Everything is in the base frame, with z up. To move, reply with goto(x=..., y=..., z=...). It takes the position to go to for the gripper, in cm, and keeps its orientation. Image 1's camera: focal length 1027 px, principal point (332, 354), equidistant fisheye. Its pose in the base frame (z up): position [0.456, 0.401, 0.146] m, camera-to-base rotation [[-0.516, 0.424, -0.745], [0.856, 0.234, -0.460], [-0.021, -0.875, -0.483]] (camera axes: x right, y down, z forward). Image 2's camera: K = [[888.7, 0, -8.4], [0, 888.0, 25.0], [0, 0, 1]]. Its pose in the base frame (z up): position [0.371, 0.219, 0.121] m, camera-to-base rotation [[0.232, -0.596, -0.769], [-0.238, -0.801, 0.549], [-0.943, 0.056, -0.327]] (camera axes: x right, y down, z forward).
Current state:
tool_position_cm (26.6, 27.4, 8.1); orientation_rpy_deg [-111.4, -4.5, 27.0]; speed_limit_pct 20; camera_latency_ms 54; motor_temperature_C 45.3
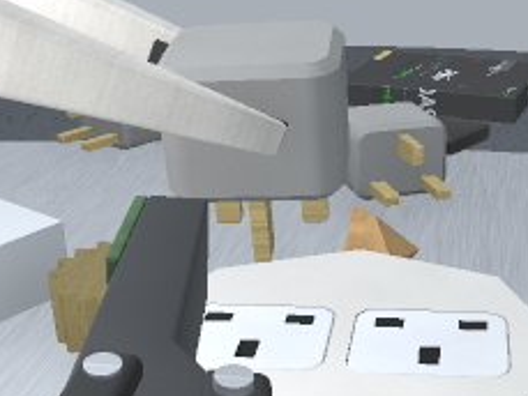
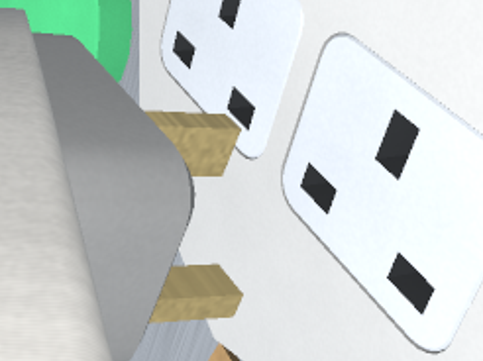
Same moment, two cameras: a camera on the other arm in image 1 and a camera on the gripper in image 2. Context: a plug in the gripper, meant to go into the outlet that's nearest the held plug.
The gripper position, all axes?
(26.6, 27.4, 8.1)
